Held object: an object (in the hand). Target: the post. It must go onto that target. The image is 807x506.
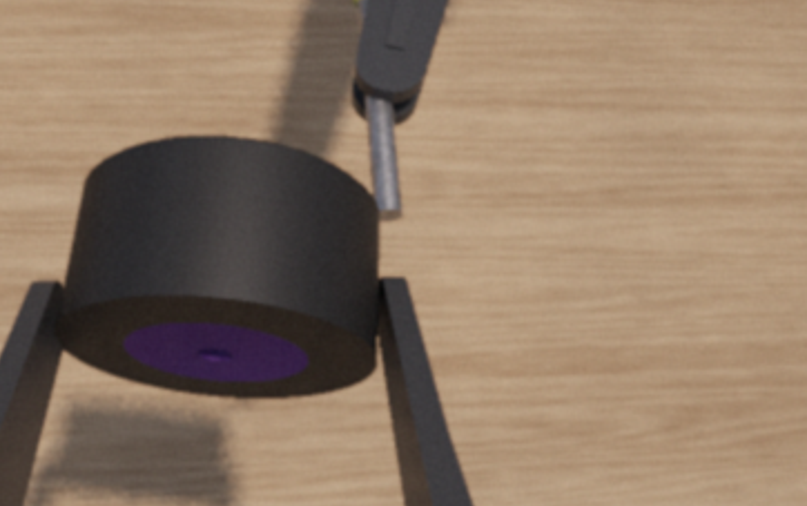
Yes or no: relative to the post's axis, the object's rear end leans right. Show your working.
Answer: Leading end at (231, 208)
20 mm back along its center line: (216, 347)
If it were straight, that would be at (230, 347)
The difference has a component of 13.7 px left
At about 7.76 px/mm, that's 13.7 / 7.76 = 1.8 mm
Its rear end leans asin(1.8 / 20) = 5° that way, so its leading end points right
Answer: no
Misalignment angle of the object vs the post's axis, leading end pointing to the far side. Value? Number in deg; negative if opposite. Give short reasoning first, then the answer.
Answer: If it were straight, the object would be seen about 63° from end-on
It's seen about 64° from end-on
Its rear end leans 64 - 63 = 1° to the far side, so its leading end points to the near side
Answer: -1
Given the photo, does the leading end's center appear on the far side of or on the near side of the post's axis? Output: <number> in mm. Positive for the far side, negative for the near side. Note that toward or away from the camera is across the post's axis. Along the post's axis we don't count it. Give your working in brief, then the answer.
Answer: Leading end at (231, 208), post at (388, 215)
Gap along the axis ≈ 1.9 mm
Pushed straight on, it lands at (231, 196)
Its miss has a component of 25.2 px to the near side
Scale that way ≈ 3.16 px/mm
Offset = 25.2 / 3.16 = 8.0 mm
Answer: -8.0
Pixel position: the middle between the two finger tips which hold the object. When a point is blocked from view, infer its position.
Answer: (221, 296)
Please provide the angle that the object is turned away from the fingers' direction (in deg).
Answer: 32°
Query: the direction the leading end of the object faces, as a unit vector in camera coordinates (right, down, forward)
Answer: [0.08, -0.86, 0.50]
